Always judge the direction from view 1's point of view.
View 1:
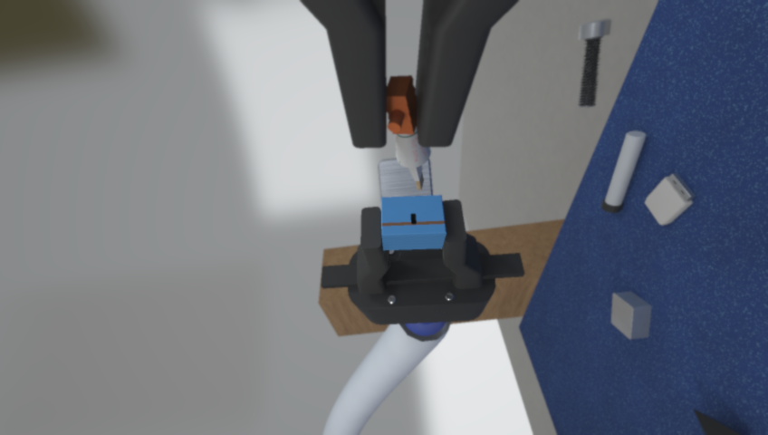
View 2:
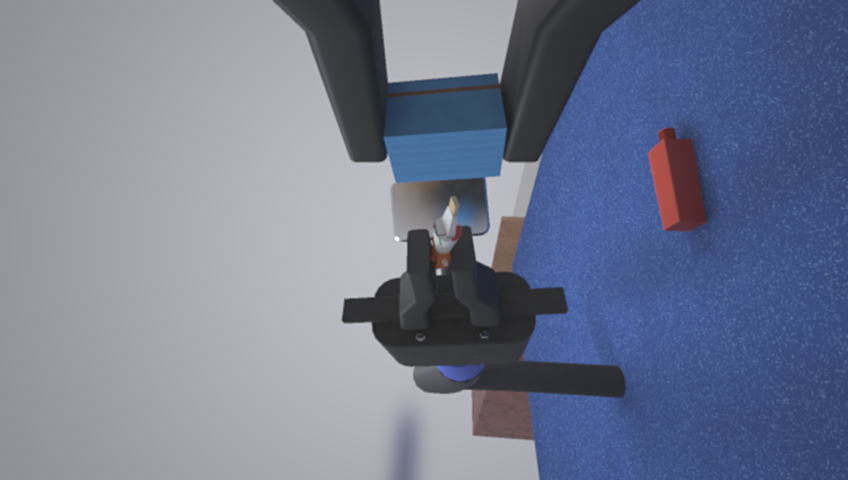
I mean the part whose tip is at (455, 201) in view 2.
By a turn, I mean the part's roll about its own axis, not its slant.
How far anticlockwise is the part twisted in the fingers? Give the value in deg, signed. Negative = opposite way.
-15
